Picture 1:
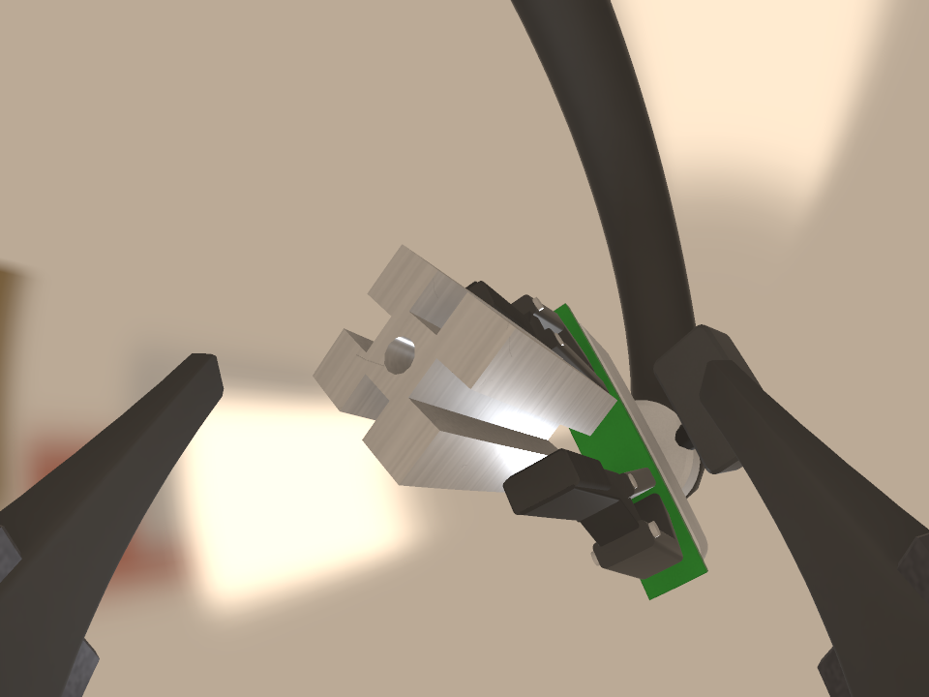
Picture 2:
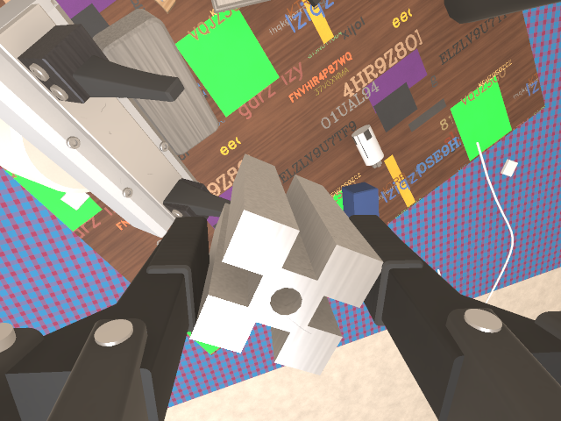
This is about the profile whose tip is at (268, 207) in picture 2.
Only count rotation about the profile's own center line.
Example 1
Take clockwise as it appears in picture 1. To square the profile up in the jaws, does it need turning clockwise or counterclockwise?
Clockwise
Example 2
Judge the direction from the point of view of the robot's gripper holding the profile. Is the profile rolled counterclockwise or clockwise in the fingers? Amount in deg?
23° clockwise
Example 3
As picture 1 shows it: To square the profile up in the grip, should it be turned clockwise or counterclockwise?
Clockwise
